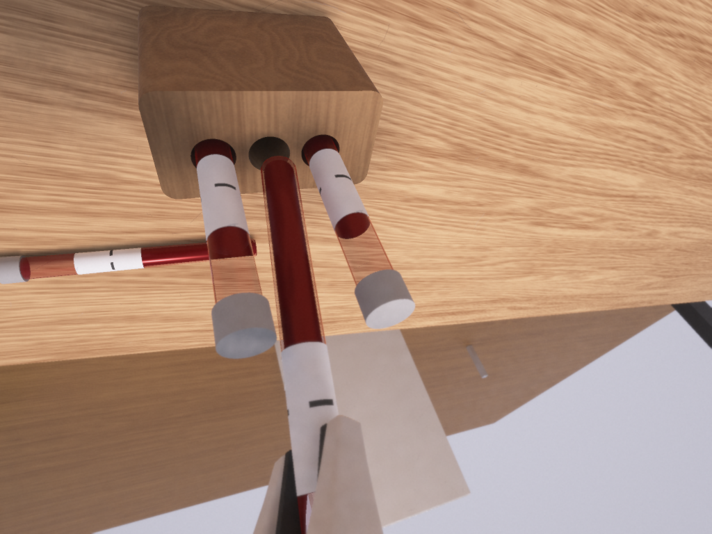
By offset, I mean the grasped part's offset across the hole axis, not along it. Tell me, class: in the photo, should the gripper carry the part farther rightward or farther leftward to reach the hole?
It should carry it farther leftward.
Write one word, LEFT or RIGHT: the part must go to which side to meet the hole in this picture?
LEFT
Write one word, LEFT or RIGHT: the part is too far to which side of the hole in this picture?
RIGHT
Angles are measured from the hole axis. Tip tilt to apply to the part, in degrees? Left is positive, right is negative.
+7°
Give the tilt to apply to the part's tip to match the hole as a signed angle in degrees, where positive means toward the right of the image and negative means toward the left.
-7°
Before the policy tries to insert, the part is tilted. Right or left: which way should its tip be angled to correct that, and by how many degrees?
Left, 7 degrees
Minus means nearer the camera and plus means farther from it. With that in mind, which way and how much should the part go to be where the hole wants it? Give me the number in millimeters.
+1.5 mm
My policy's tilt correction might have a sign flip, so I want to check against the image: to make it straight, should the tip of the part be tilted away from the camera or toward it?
The tip should be tilted away from the camera.
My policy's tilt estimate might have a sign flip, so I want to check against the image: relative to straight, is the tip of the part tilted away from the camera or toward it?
The tip is tilted toward the camera.
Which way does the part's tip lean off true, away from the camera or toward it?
Toward
